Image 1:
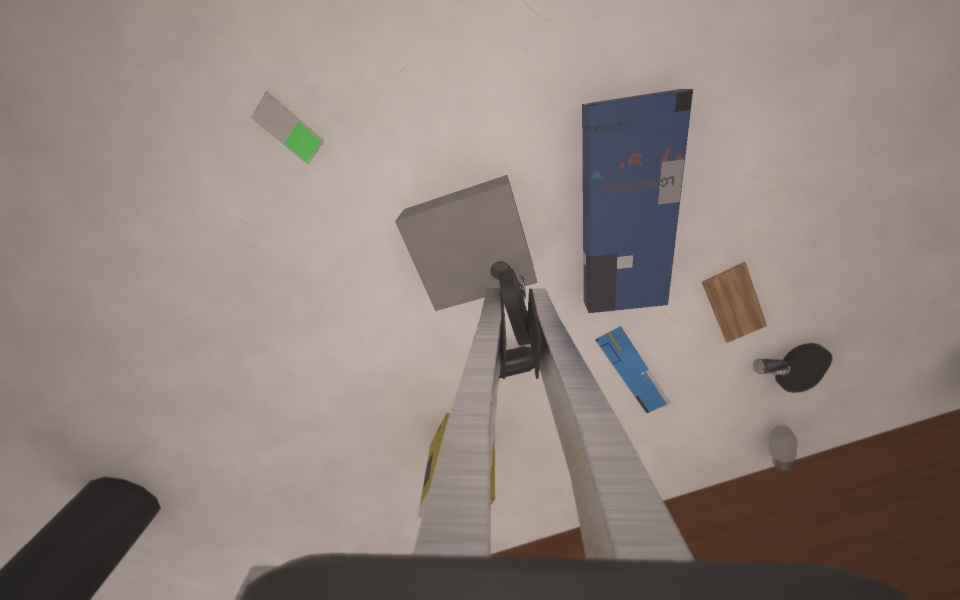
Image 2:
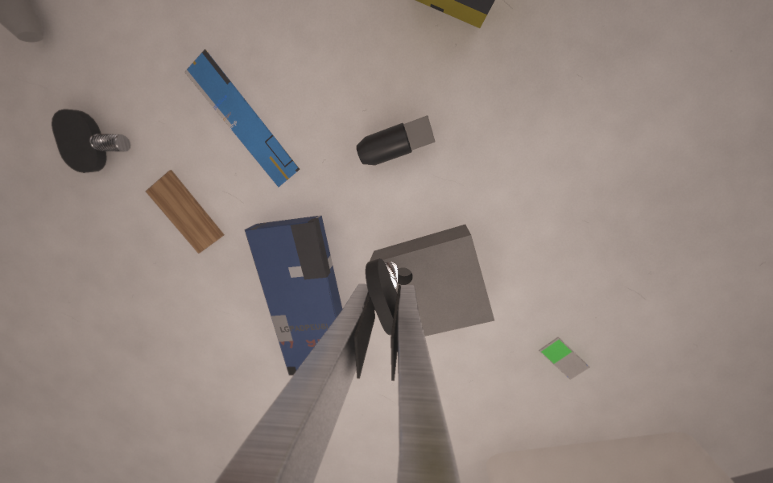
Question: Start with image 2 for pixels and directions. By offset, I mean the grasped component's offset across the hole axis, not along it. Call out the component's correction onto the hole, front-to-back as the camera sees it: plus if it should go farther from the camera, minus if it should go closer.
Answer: +4 mm
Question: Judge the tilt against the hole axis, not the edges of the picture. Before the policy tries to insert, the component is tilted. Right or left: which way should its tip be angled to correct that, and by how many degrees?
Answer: Right, 2 degrees
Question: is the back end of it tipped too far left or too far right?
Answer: right
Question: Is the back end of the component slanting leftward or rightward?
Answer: It slants rightward.
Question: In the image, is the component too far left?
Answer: Yes
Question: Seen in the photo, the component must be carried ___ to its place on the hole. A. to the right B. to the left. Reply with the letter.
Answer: A
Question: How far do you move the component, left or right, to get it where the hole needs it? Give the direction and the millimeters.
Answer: 8 mm right
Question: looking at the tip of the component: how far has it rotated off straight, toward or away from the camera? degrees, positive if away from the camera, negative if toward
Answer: -2°
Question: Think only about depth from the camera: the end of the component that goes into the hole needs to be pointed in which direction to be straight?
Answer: Away from the camera
